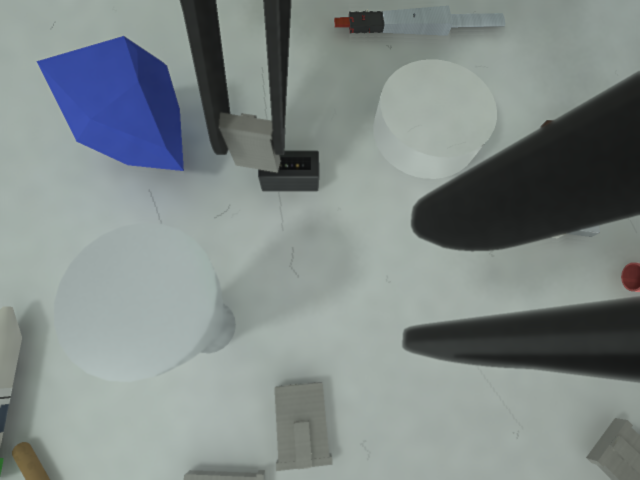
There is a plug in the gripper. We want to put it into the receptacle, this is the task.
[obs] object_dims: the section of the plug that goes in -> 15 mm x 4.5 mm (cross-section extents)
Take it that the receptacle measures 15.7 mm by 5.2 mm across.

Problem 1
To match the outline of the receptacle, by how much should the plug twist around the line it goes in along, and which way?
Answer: Anticlockwise, 12°.
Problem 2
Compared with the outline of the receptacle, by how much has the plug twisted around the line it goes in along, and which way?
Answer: Clockwise, 12°.
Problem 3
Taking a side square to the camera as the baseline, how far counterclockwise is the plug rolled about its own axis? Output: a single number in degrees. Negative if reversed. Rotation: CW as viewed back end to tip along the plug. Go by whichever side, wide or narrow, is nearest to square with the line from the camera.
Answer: -29
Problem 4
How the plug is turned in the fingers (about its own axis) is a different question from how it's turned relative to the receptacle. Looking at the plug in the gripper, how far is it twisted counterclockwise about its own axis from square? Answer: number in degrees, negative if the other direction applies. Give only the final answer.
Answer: -12
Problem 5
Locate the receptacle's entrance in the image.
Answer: (288, 163)
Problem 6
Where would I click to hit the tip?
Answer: (258, 163)
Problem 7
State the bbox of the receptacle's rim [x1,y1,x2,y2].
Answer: [266, 156, 310, 169]
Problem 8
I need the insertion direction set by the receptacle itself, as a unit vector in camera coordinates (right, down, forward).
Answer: [-0.03, 0.32, 0.95]
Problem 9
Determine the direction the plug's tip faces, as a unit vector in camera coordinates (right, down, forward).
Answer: [0.01, 0.32, 0.95]
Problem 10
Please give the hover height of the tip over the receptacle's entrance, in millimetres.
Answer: 1.8 mm
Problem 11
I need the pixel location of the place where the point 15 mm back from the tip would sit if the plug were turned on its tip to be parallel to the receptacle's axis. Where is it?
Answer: (252, 139)
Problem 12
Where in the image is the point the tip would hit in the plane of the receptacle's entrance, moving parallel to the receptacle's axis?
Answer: (258, 166)
